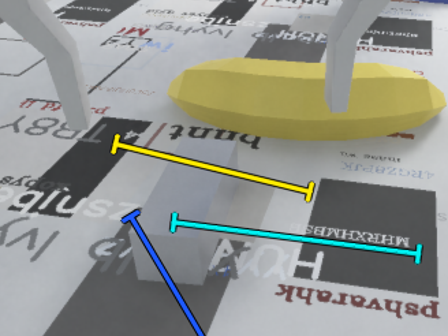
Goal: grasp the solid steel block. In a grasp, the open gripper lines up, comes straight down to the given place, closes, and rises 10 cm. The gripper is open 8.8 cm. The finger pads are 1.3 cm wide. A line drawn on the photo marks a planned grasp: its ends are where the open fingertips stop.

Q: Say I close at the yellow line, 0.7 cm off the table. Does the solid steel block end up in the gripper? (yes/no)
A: yes
